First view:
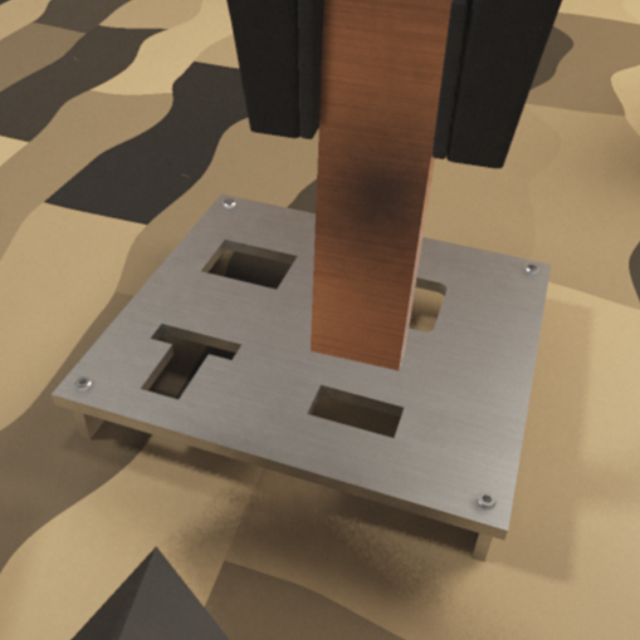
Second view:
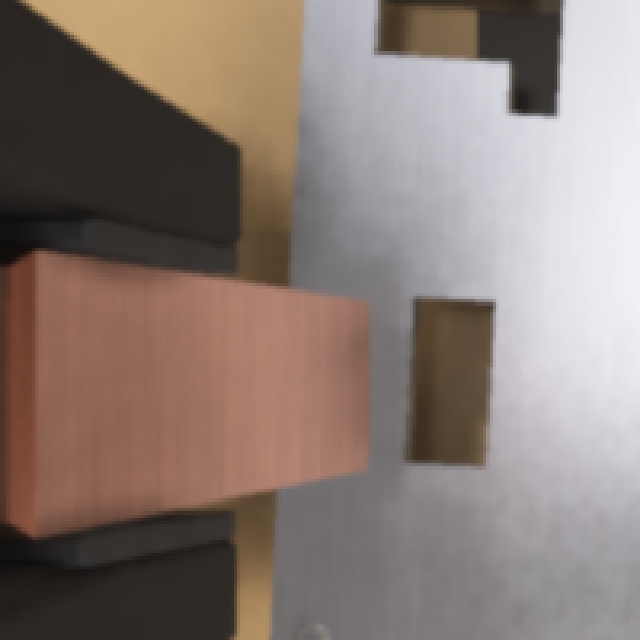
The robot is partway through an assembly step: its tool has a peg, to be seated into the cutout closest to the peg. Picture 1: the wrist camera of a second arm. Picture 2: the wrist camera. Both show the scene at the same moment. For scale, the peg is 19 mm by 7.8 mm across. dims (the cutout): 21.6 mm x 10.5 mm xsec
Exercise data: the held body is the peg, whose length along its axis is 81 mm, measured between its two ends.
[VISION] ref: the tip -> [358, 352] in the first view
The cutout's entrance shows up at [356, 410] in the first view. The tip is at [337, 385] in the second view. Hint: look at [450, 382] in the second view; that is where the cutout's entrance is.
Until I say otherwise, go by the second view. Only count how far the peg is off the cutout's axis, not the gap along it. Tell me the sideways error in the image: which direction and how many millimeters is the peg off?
Left, 6.8 mm
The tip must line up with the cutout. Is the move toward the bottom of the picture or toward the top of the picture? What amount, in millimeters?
up, 0.2 mm
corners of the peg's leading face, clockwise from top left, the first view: [323, 336], [398, 352], [393, 369], [317, 352]
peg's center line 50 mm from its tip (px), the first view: [378, 138]
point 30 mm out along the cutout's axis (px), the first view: [365, 317]
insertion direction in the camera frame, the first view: [-0.03, 0.76, 0.65]
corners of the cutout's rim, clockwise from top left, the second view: [413, 296], [495, 301], [486, 467], [404, 463]
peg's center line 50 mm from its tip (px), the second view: [159, 389]
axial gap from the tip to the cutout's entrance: 25.7 mm
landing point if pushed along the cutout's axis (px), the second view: [396, 383]
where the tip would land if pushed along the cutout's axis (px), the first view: [350, 431]
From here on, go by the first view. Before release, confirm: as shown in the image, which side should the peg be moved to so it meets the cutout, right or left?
Right
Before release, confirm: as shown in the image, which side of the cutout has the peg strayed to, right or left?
Left
